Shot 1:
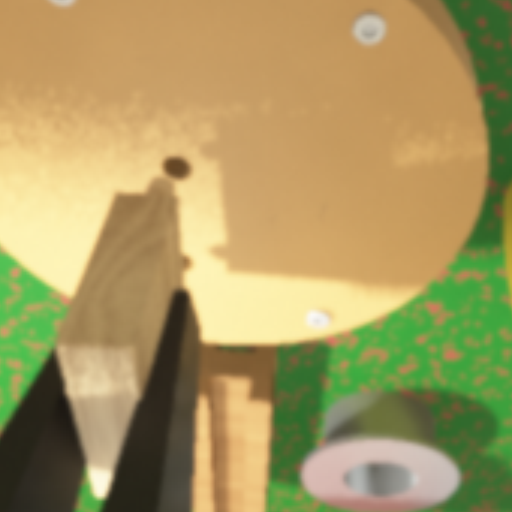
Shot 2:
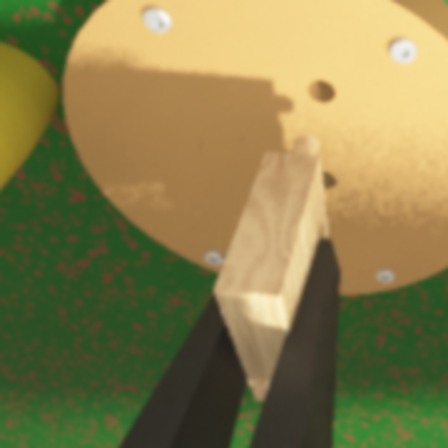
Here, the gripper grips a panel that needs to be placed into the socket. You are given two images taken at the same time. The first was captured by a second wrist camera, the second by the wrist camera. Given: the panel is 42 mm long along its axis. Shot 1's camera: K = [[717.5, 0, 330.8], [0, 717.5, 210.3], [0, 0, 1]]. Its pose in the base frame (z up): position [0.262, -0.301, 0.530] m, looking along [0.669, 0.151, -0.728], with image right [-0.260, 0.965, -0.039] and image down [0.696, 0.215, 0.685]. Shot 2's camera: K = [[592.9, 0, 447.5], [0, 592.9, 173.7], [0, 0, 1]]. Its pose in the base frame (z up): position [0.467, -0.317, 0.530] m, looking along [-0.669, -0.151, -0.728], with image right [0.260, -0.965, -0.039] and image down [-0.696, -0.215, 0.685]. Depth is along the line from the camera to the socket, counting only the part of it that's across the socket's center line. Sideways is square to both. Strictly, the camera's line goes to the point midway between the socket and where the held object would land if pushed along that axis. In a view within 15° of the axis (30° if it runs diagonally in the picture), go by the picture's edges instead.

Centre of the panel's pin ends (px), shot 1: [168, 241]
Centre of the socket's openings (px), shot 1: [178, 218]
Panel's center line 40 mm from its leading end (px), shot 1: [114, 422]
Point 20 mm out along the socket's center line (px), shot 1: [158, 292]
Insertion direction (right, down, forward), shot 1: [0.04, -0.69, 0.73]
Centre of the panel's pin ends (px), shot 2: [313, 185]
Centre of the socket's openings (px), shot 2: [323, 138]
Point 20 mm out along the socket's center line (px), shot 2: [305, 199]
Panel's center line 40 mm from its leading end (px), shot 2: [267, 347]
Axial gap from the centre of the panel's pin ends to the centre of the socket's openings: 11.1 mm
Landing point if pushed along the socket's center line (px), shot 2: [322, 153]
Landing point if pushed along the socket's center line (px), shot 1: [179, 201]
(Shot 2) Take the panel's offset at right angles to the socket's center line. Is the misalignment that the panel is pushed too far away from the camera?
Yes
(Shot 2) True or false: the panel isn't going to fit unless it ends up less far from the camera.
True
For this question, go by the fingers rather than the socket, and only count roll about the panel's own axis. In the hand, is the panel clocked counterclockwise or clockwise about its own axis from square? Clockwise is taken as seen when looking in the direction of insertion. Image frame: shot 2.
Clockwise
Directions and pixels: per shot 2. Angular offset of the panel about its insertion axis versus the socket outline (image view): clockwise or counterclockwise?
counterclockwise
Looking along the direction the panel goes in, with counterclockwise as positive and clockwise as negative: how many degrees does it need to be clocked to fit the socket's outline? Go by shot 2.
-2°
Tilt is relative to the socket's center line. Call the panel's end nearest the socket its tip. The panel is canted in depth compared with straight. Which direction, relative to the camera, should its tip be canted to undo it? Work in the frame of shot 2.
Away from the camera
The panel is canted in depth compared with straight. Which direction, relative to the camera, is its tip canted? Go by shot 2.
Toward the camera
